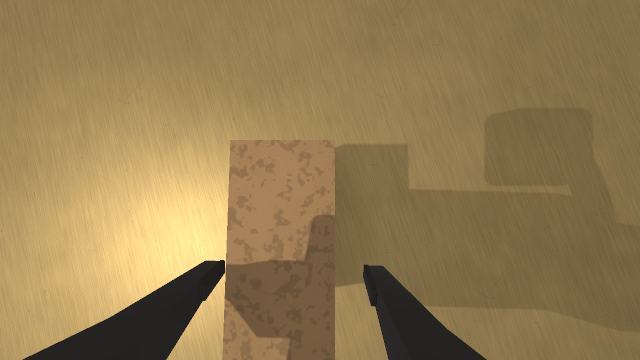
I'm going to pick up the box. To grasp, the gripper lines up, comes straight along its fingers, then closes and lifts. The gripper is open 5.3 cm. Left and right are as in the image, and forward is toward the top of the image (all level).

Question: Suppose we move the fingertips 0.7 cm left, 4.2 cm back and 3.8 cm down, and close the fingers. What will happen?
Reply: The fingers miss it, and close on air.

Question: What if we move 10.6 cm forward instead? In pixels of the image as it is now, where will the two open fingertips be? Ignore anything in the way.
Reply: (234, 7) and (360, 10)

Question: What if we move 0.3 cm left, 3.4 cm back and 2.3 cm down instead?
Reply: (233, 331) and (350, 334)
